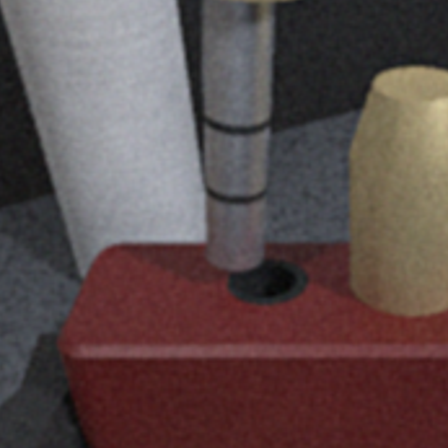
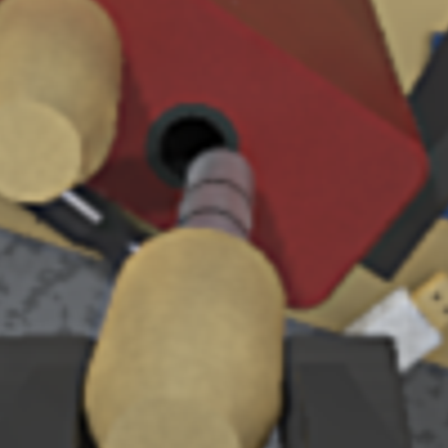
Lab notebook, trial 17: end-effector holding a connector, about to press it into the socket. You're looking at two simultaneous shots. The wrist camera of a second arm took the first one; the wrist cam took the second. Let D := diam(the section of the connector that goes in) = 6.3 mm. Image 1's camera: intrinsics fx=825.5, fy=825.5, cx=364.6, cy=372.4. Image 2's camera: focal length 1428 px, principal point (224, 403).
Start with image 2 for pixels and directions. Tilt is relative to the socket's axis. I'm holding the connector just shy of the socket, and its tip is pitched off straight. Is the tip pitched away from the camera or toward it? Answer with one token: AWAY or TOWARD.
AWAY

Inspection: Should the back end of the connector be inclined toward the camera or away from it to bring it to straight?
The back end should be inclined 5° away from the camera.

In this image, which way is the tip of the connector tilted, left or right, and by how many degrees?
Right, 4 degrees

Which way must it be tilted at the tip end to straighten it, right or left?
left

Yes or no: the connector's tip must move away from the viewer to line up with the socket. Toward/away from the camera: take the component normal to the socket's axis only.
no
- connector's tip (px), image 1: (234, 261)
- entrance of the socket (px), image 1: (267, 281)
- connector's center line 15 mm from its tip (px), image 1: (236, 135)
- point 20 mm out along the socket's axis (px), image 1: (253, 110)
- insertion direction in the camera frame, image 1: [-0.01, 0.77, 0.64]
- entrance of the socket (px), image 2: (192, 147)
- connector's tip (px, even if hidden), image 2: (222, 178)
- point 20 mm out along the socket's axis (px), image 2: (192, 240)
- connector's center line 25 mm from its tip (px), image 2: (203, 282)
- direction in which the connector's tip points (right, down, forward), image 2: [0.06, -0.47, 0.88]
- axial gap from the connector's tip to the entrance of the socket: 2.7 mm
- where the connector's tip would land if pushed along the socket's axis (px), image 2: (221, 167)
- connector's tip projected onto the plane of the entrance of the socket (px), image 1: (236, 281)
